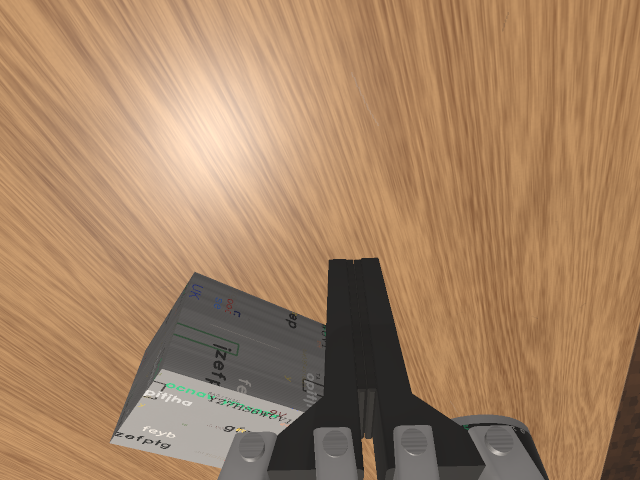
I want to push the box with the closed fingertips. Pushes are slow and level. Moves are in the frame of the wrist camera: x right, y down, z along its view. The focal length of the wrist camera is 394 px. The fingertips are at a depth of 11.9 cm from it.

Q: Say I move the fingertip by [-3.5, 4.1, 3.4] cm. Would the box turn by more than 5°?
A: No.
